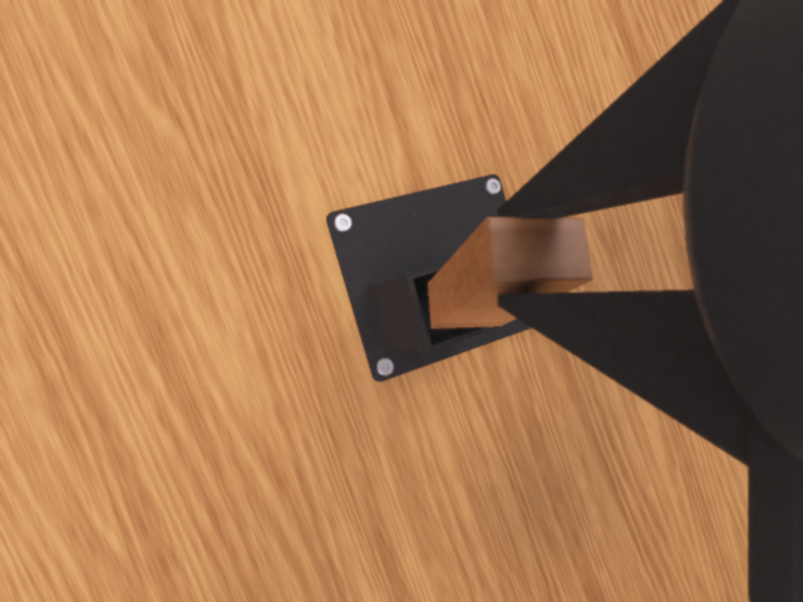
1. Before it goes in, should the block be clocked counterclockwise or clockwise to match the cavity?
counterclockwise
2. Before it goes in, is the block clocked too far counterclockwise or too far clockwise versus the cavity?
clockwise
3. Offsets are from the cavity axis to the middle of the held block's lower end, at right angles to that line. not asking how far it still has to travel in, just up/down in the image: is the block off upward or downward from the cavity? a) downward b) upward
a
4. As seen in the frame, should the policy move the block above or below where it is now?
Above
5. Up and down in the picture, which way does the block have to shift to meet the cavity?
Up
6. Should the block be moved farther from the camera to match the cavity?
Yes
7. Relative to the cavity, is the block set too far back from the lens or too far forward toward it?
Too far forward toward the lens, 2.5 mm.
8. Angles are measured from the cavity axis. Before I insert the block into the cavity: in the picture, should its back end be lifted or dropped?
Dropped
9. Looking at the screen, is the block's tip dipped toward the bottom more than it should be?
Yes
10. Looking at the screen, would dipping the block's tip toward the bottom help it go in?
No
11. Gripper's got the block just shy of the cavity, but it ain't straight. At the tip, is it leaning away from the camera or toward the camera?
Away
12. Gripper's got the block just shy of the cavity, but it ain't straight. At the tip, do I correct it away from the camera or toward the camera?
Toward
